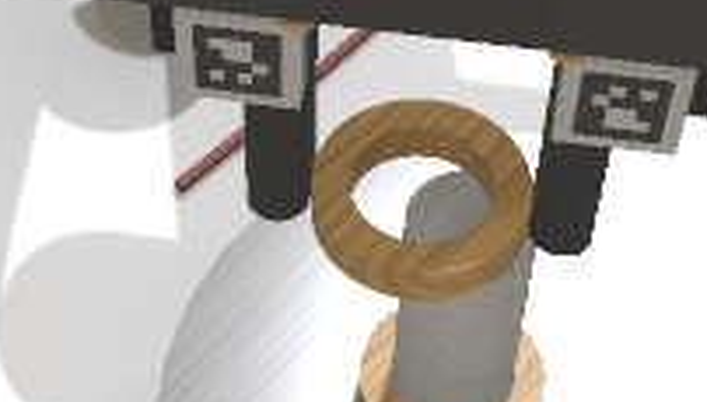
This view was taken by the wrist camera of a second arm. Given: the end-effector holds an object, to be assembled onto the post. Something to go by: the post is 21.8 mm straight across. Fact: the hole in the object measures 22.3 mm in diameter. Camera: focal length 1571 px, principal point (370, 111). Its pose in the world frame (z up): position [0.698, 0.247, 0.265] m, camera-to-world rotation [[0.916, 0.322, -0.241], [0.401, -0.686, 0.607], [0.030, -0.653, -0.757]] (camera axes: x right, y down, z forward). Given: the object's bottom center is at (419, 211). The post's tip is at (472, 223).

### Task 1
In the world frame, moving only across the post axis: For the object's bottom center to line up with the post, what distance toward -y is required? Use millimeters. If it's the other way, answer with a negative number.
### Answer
-5.4

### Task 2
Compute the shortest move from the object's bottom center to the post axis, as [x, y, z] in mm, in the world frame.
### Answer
[7.1, 5.4, 0.0]

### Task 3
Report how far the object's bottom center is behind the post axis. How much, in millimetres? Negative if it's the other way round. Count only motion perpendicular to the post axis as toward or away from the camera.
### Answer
-3.1

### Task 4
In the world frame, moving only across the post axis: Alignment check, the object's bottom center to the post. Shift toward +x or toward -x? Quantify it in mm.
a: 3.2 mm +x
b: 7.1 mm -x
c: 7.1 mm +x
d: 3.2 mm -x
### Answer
c

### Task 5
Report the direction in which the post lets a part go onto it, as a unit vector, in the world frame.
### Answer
[0.00, 0.00, -1.00]

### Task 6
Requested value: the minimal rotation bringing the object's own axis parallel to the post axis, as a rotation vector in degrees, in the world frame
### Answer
[0, 0, 0]
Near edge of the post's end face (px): (466, 278)
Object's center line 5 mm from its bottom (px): (421, 191)
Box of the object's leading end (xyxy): [311, 128, 528, 302]
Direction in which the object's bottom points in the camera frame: [-0.03, 0.65, 0.76]

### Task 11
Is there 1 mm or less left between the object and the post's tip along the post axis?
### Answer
No
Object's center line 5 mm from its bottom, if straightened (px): (421, 191)
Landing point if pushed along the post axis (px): (417, 232)
